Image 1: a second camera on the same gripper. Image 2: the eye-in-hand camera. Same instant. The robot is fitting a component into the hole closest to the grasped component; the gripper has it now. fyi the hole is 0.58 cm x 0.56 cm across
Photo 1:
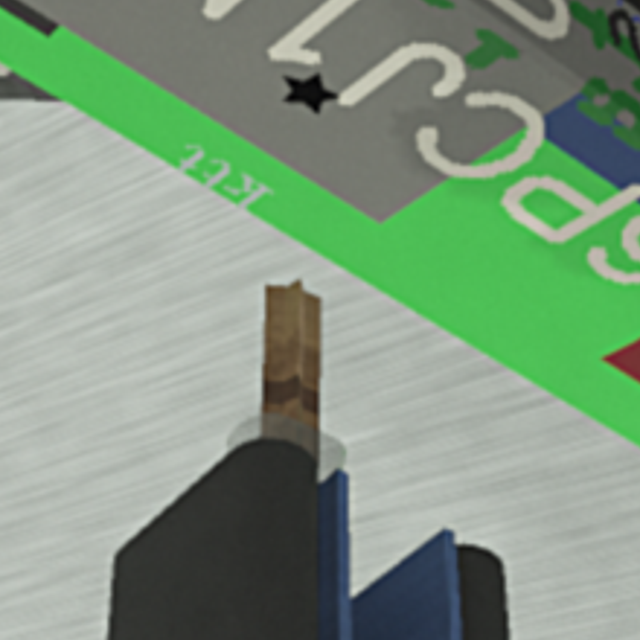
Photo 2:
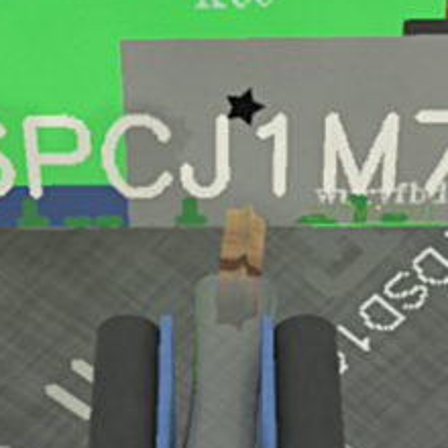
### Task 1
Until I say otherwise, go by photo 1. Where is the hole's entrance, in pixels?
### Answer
(308, 92)
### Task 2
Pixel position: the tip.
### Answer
(290, 295)
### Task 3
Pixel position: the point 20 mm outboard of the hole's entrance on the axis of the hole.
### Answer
(271, 268)
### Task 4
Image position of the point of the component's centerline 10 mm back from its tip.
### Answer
(288, 391)
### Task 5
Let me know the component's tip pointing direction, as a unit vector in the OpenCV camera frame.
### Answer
[0.02, -0.86, 0.51]
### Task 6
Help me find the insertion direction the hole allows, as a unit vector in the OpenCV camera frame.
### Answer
[0.16, -0.88, 0.45]
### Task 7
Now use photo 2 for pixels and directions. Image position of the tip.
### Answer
(244, 218)
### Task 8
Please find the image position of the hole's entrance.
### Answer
(243, 107)
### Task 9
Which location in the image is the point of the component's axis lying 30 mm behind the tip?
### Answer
(226, 384)
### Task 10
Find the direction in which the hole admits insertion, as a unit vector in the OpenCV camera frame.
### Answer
[0.00, -0.59, 0.81]
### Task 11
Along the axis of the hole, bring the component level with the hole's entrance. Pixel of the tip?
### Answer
(241, 132)
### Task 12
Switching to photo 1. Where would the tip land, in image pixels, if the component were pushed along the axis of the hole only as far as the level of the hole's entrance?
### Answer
(335, 75)
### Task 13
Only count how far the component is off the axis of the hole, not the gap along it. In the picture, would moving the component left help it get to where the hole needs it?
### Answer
Yes
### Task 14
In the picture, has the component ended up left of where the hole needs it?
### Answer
No
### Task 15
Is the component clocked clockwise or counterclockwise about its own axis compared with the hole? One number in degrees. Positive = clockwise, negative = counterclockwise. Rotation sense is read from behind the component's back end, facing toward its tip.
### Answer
0
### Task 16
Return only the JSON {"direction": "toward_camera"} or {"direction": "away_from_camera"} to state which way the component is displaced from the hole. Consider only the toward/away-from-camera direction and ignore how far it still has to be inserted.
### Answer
{"direction": "toward_camera"}
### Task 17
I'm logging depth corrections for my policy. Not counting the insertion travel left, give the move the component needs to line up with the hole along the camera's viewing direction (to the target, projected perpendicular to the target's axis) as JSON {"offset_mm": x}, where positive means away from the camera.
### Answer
{"offset_mm": 3.1}
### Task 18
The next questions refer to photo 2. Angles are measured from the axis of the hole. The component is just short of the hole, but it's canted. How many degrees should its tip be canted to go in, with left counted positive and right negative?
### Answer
+5°
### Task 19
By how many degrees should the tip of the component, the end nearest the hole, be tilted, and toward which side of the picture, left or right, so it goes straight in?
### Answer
5° to the left
